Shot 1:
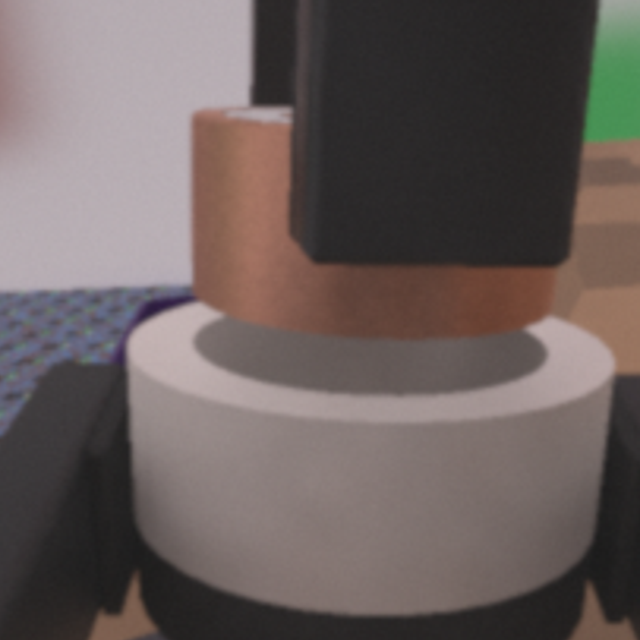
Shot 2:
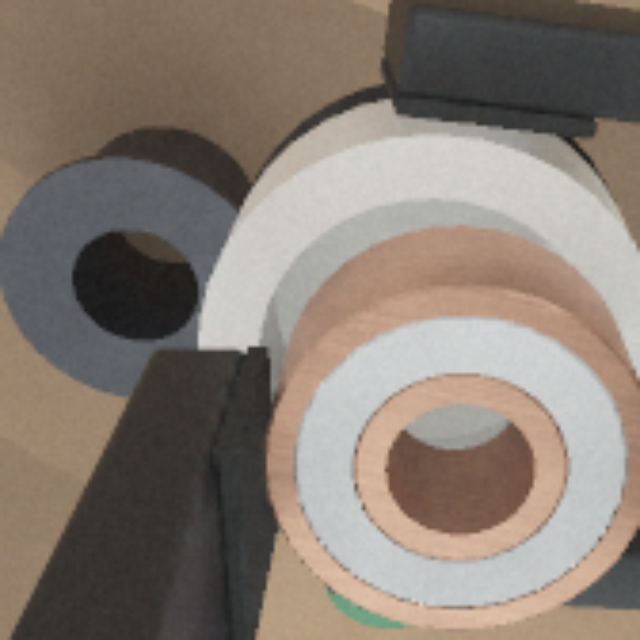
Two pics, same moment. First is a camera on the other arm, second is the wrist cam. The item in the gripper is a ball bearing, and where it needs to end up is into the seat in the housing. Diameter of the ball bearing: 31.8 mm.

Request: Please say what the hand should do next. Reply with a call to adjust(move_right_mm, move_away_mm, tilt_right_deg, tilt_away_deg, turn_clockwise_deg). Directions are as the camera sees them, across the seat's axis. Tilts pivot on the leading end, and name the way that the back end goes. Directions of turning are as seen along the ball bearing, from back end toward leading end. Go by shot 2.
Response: adjust(-2.3, -0.5, 0, 1, 0)
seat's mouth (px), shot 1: [370, 340]
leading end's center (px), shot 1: [372, 292]
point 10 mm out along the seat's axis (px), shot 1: [374, 232]
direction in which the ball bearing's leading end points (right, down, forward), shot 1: [-0.05, 0.95, 0.32]
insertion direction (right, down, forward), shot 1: [-0.03, 0.95, 0.32]
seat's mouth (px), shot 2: [429, 363]
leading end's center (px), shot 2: [455, 391]
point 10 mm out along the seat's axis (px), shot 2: [430, 412]
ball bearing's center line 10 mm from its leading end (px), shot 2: [458, 442]
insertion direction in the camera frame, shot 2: [0.00, -0.44, 0.90]
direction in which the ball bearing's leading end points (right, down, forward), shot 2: [0.00, -0.42, 0.91]
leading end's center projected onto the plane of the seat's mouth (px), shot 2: [453, 367]
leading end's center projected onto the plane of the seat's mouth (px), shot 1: [370, 346]
